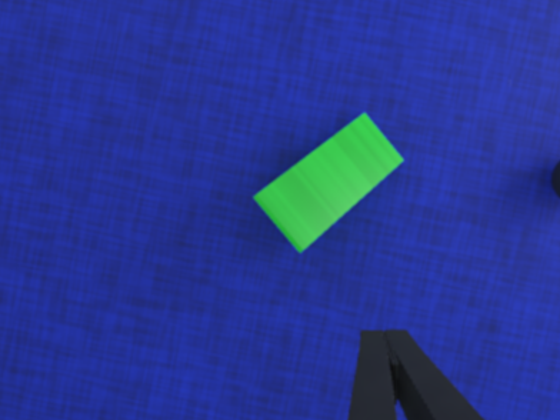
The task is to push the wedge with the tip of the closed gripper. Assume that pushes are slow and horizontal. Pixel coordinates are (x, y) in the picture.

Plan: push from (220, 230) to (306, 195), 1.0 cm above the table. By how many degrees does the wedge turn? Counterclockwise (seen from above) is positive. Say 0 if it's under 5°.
0

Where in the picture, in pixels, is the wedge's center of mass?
(319, 190)
